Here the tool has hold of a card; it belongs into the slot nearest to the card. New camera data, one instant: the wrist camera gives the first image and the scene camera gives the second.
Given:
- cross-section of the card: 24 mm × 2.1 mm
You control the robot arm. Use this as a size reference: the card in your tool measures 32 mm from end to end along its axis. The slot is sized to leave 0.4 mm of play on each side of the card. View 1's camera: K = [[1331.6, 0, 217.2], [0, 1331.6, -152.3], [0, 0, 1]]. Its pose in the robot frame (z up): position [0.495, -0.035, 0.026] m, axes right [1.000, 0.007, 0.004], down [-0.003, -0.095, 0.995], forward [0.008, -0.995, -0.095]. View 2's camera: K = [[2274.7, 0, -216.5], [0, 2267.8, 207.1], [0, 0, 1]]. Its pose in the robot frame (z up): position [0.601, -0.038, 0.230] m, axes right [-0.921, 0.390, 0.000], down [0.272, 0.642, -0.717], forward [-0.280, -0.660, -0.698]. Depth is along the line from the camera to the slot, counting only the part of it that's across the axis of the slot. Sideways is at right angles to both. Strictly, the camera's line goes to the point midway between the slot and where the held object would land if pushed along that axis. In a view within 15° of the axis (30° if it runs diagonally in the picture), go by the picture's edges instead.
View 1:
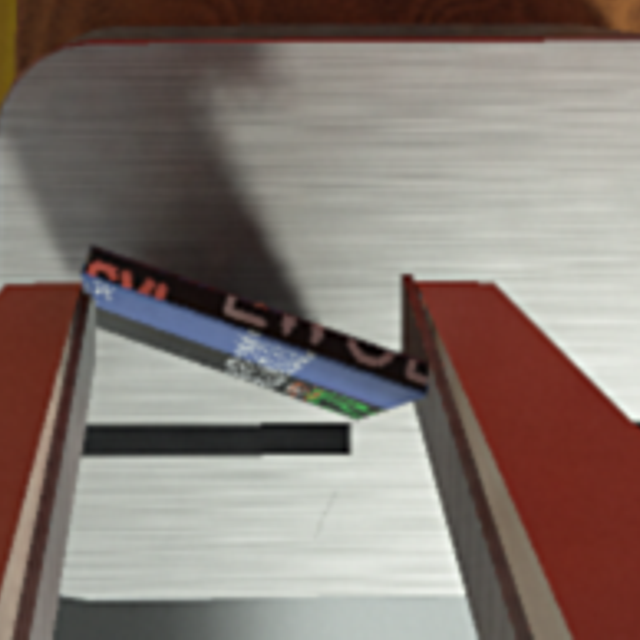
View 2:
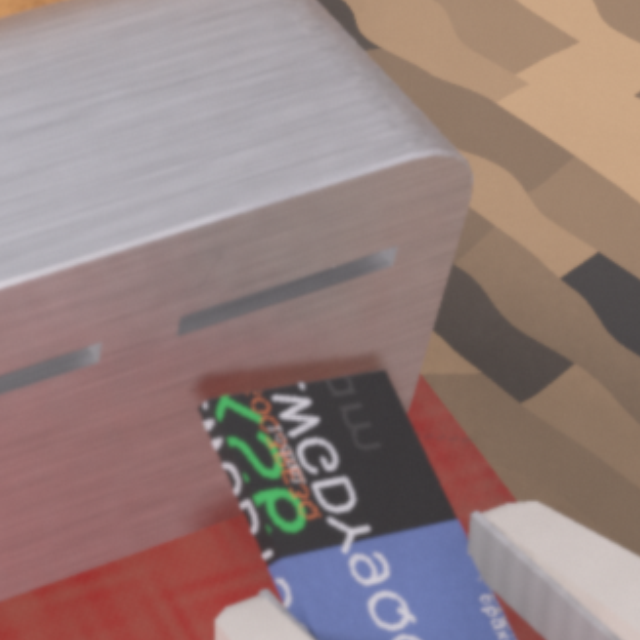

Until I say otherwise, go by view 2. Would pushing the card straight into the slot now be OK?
Not yet. Swing the card's tail end 13 deg to the right and 16 deg toward the viewer, pivoting on its leading end. Roll it 19 deg anticlockwise, as seen from its tail end. Shift the card 5.5 mm to the right and 6.4 mm toward the viewer. Then slide it straight in.
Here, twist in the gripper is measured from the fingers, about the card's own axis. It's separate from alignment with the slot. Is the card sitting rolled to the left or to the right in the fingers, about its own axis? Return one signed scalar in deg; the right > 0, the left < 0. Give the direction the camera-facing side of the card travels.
19
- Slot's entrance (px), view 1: [215, 439]
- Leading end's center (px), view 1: [229, 361]
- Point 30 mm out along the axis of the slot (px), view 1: [217, 591]
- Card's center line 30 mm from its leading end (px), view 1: [253, 322]
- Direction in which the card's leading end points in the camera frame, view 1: [-0.05, 0.44, 0.90]
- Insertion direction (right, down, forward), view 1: [-0.01, 0.10, 1.00]
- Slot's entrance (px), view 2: [288, 290]
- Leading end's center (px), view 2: [293, 387]
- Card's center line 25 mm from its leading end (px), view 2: [402, 621]
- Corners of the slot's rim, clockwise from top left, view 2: [180, 316], [398, 245], [392, 266], [176, 337]
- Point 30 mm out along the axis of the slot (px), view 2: [468, 513]
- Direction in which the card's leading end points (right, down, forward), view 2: [-0.33, -0.86, 0.39]
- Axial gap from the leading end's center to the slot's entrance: 5.2 mm
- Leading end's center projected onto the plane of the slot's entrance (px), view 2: [265, 351]
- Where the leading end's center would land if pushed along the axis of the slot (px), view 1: [228, 345]
